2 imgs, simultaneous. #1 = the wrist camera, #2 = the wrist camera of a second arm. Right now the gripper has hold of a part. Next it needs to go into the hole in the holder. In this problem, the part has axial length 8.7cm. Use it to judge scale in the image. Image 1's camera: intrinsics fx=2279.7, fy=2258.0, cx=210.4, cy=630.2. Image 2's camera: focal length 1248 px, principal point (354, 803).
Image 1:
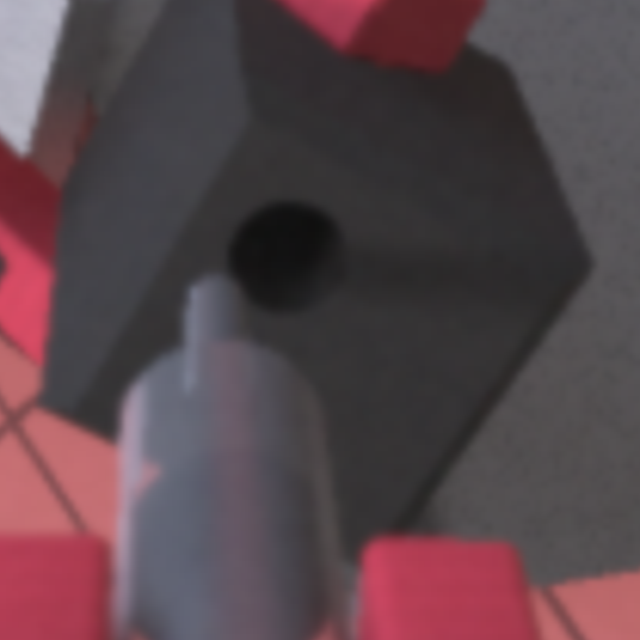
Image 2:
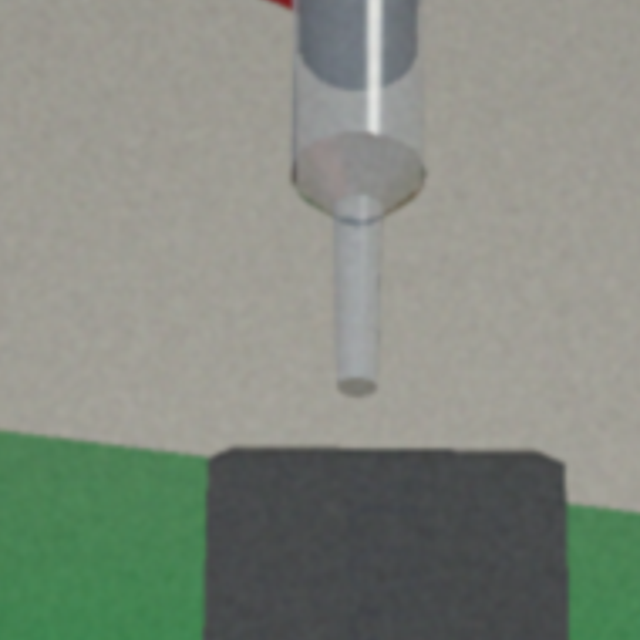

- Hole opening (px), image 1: (288, 258)
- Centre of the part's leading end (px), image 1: (216, 300)
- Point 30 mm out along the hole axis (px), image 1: (314, 479)
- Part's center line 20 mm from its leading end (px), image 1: (223, 449)
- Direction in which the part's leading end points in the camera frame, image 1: [-0.02, -0.52, 0.85]
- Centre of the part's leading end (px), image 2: (357, 387)
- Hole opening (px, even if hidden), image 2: (325, 483)
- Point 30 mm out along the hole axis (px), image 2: (328, 142)
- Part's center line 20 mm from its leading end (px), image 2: (358, 153)
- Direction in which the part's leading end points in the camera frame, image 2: [0.00, 0.99, -0.15]
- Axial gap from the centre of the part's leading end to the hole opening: 6.2 mm
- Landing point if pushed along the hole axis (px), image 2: (356, 463)
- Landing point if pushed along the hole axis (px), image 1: (214, 261)
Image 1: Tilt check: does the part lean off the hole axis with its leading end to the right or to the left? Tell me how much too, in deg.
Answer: 0°
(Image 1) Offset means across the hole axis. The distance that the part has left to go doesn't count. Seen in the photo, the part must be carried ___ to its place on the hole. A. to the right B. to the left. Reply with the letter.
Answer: A
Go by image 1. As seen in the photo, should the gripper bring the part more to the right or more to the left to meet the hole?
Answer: It should bring it more to the right.
